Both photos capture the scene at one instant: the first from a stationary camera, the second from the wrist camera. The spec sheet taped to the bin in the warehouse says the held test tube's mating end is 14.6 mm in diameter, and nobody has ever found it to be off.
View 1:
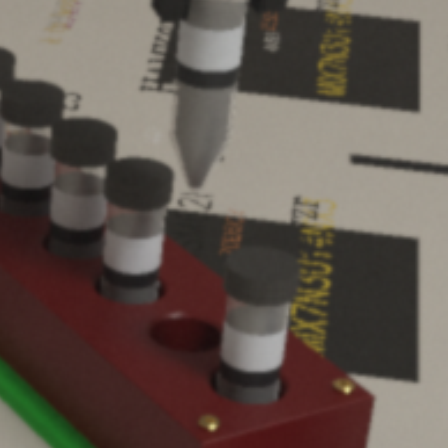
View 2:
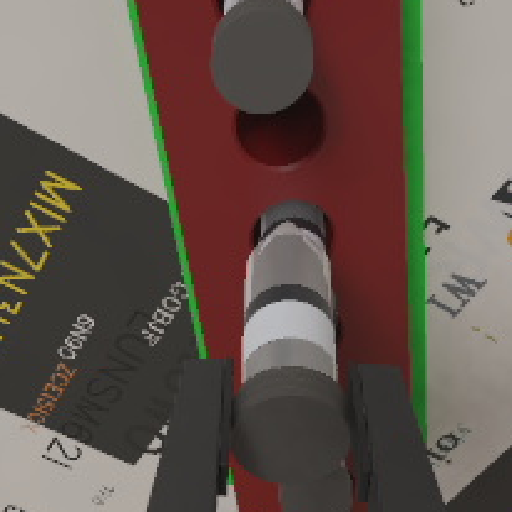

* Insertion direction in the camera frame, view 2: [0.06, -0.72, 0.70]
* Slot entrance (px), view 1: (186, 332)
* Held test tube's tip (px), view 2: (287, 230)
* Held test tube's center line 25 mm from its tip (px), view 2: (288, 310)
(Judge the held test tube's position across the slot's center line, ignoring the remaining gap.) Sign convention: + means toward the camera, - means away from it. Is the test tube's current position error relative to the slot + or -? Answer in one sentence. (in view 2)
The error is -.
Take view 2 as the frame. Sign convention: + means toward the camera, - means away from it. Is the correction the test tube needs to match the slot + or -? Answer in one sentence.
The correction is +.
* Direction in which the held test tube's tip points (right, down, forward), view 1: [-0.05, 0.83, 0.55]
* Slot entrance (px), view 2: (279, 127)
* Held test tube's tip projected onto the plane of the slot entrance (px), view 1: (179, 331)
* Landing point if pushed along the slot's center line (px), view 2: (286, 132)
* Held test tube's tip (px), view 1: (195, 188)
